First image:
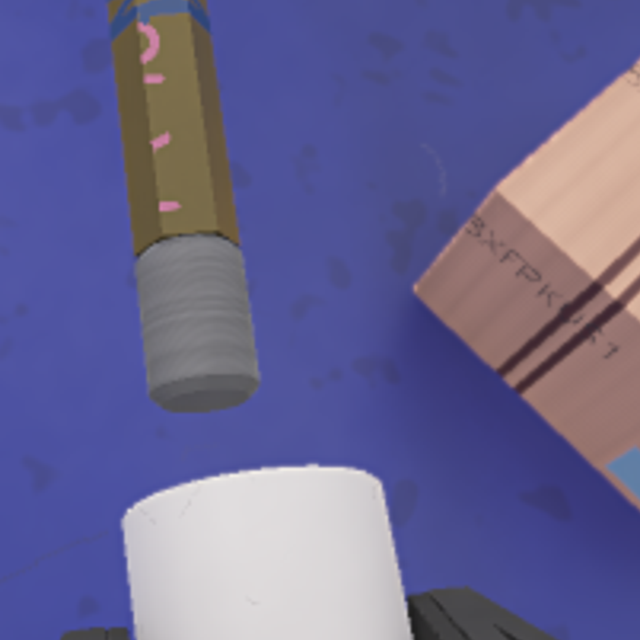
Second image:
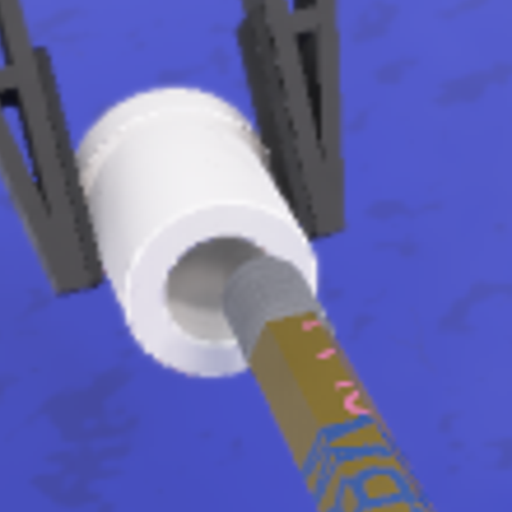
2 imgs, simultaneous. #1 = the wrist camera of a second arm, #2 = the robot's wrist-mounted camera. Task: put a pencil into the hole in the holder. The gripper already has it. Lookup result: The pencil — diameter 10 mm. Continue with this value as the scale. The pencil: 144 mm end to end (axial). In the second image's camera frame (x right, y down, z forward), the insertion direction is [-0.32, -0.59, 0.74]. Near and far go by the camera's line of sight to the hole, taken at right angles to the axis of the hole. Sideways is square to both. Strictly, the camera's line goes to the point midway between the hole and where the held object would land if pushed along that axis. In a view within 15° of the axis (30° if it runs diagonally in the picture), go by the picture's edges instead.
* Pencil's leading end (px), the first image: (205, 401)
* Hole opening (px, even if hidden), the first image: (250, 502)
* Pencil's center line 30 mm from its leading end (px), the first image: (169, 103)
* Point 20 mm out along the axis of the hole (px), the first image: (217, 296)
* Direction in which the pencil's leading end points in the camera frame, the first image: [0.09, 0.93, -0.35]
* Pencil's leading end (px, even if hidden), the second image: (263, 294)
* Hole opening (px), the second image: (223, 292)
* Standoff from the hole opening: 8.6 mm
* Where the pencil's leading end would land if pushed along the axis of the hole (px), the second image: (244, 259)
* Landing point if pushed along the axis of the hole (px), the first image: (220, 495)
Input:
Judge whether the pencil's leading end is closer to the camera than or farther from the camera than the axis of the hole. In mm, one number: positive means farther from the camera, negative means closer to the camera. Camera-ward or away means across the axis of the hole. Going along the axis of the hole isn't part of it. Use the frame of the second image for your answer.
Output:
-2.6
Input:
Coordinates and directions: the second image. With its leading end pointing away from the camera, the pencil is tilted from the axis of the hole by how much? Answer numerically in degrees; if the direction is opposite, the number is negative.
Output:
3.2
